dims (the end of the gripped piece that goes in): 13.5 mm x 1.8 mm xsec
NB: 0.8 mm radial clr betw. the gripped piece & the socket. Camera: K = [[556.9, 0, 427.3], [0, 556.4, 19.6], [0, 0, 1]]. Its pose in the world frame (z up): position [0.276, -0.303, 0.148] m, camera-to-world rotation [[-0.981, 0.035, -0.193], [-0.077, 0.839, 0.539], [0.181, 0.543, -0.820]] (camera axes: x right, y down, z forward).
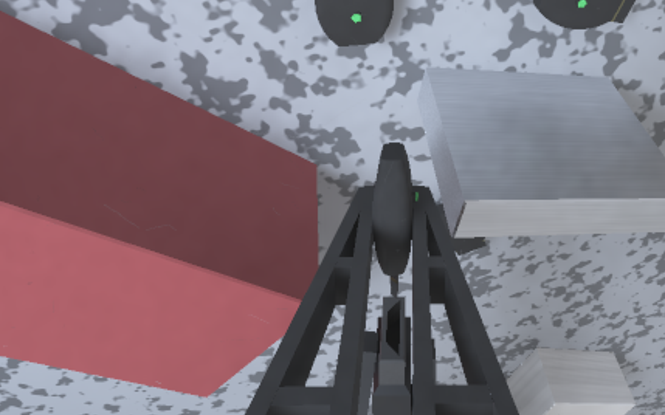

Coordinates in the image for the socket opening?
(393, 326)

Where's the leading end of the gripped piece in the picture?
(394, 284)

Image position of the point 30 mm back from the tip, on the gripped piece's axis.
(393, 166)

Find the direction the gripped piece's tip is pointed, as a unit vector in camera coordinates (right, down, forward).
[0.01, 1.00, 0.09]

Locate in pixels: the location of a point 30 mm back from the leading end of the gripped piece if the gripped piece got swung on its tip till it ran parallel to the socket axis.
(395, 177)

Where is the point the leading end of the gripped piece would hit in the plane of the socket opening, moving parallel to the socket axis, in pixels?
(394, 326)

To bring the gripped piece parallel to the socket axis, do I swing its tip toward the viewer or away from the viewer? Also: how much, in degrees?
Away, 11.0°

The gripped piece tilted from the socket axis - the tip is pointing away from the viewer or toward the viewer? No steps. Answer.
Toward

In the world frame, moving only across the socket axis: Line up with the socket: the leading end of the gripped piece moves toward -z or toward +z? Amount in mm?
0 mm

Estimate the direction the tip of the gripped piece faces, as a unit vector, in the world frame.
[0.01, 0.88, 0.47]

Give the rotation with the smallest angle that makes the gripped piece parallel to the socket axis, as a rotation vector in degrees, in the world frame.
[-11, 0, 1]
